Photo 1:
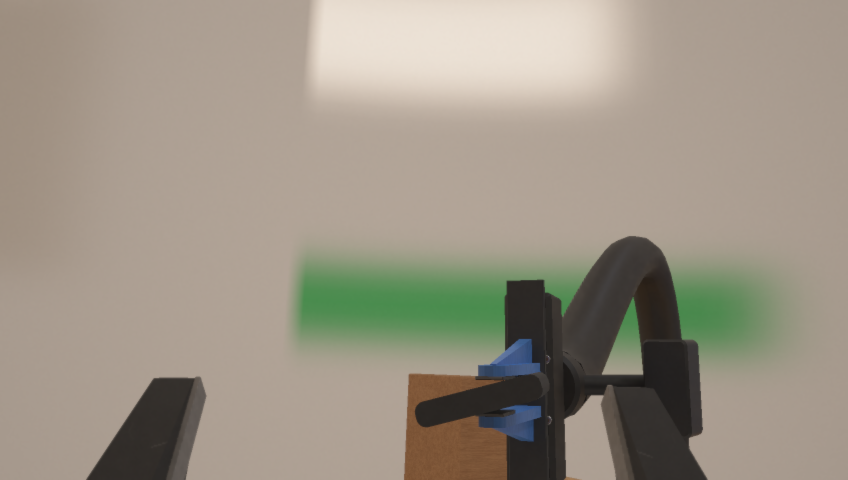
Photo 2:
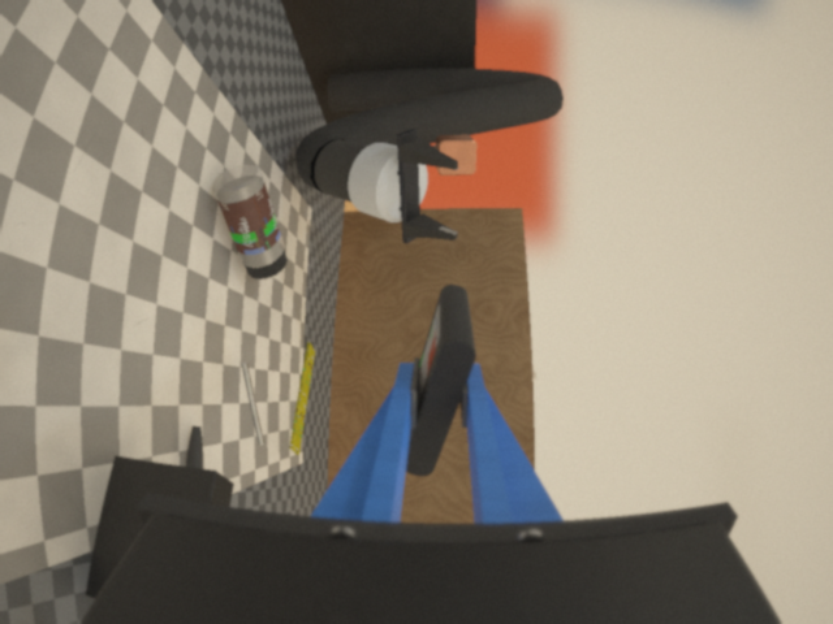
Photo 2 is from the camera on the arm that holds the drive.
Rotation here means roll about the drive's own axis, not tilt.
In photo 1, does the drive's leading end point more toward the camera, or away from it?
toward
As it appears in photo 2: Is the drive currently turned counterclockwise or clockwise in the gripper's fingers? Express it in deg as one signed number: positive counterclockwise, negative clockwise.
-15
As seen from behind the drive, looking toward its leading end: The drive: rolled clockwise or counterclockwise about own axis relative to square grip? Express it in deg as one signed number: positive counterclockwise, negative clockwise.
-15
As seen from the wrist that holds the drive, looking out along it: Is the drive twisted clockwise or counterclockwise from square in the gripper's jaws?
clockwise
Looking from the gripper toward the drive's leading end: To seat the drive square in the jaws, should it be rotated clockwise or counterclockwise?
counterclockwise
